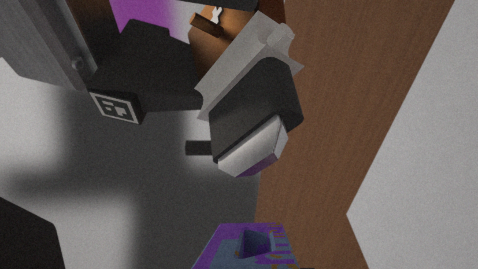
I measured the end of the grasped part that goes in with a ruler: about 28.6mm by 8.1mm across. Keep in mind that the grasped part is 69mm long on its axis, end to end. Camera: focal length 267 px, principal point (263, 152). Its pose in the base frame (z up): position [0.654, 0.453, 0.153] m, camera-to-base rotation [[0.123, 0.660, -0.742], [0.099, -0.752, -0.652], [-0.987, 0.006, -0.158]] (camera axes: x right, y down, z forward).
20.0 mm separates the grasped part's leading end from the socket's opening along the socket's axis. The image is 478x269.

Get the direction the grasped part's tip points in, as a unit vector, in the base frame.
[0.92, -0.37, -0.10]
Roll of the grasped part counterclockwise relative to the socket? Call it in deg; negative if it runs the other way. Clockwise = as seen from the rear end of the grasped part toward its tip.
42
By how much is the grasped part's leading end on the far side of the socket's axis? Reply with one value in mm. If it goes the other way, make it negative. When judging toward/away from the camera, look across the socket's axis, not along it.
0
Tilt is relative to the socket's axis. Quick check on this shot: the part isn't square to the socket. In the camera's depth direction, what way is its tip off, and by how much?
Toward the camera, 23°
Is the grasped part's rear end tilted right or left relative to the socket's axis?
left
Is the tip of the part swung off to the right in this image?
Yes.
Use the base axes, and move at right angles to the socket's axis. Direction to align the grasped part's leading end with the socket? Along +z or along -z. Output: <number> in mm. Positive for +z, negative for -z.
1
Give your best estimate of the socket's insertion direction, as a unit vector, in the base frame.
[0.69, -0.72, 0.00]
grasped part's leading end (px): (258, 167)
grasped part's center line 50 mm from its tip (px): (236, 40)
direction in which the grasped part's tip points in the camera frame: [0.17, 0.89, -0.43]
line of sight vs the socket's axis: 75°
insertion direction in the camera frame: [0.01, 1.00, -0.05]
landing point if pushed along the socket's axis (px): (259, 239)
